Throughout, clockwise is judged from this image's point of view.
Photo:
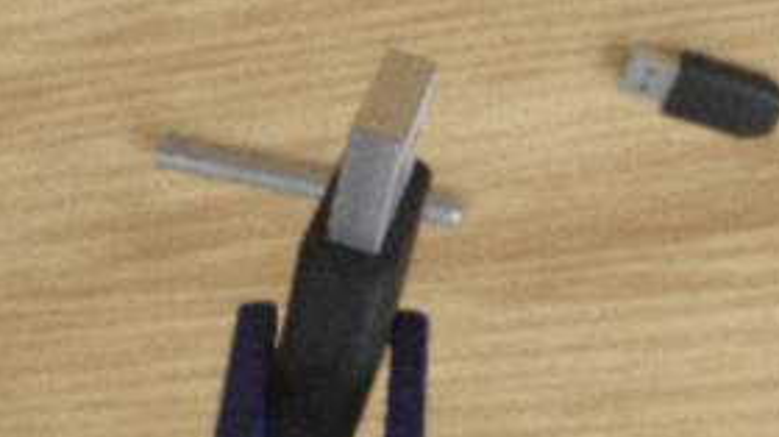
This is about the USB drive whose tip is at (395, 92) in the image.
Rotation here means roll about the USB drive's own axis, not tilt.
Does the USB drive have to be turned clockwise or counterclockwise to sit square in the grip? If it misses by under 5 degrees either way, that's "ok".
Counterclockwise
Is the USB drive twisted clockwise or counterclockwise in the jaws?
Clockwise
